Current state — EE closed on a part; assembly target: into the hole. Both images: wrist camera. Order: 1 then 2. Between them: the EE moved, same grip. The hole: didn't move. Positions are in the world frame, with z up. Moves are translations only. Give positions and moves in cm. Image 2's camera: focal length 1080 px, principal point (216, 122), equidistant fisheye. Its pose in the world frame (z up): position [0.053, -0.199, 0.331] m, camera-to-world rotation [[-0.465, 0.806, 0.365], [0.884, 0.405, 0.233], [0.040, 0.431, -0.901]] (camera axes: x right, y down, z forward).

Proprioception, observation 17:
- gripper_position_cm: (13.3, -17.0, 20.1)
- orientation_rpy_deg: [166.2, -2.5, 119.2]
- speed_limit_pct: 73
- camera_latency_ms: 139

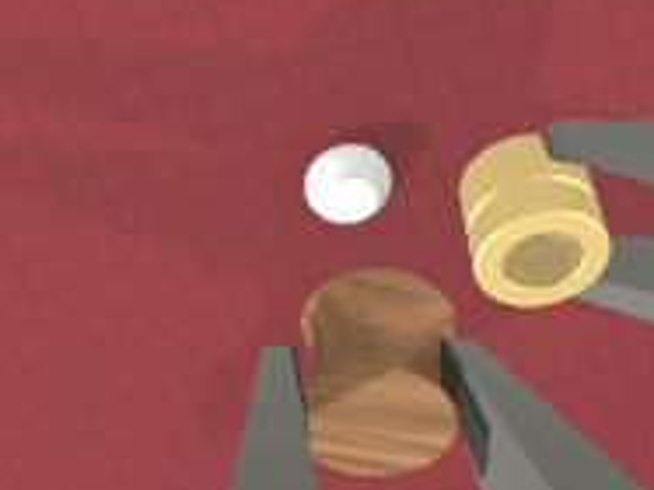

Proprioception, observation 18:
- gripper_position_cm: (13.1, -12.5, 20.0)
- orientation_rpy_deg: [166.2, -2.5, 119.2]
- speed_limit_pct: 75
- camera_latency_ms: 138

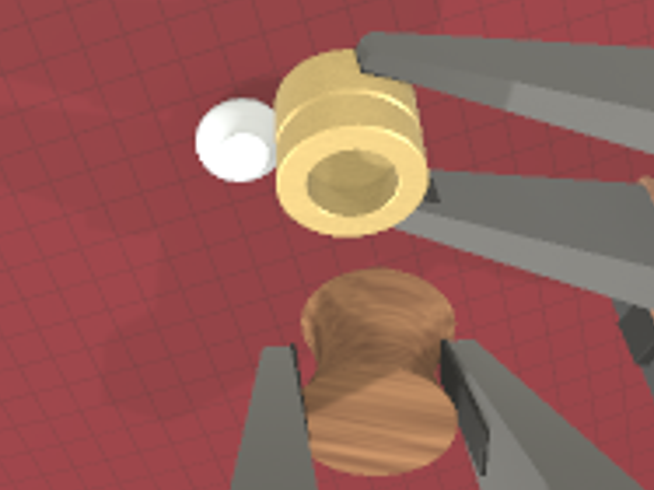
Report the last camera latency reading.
138 ms
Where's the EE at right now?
(13.1, -12.5, 20.0)
